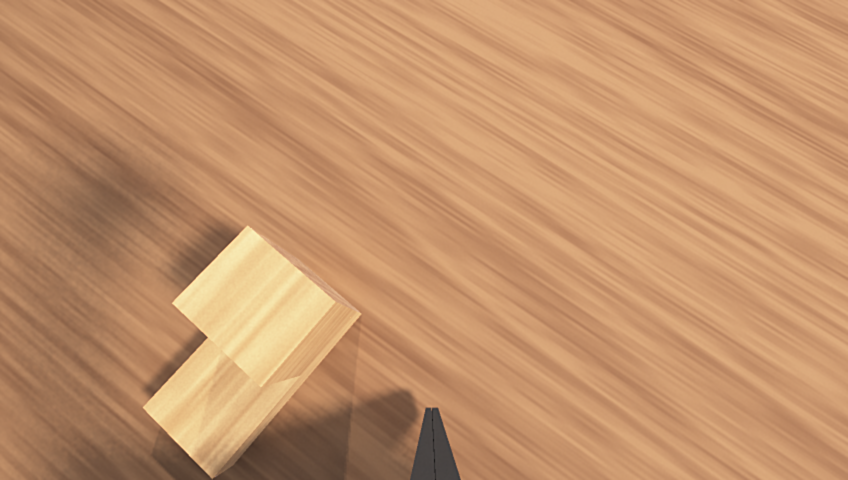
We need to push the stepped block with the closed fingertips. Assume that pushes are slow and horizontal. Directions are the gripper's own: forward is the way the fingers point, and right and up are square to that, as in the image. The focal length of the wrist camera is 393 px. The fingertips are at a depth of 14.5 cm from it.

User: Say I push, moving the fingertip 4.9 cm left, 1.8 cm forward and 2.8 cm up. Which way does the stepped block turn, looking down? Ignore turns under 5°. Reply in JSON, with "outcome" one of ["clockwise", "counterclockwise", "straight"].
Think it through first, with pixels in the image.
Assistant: The push goes from (431, 416) to (306, 326).
In the image, it goes mostly left.
The center of mass is at (268, 334). Projected to the push's height, it's at (276, 334).
The push's line passes above the center of mass.
Pushing left, above the center of mass, turns it counterclockwise.
Answer: {"outcome": "counterclockwise"}

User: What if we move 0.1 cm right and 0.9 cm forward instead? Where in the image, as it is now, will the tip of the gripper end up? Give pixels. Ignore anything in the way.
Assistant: (432, 398)

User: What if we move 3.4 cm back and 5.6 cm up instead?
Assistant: (437, 335)

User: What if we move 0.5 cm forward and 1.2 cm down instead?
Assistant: (431, 431)
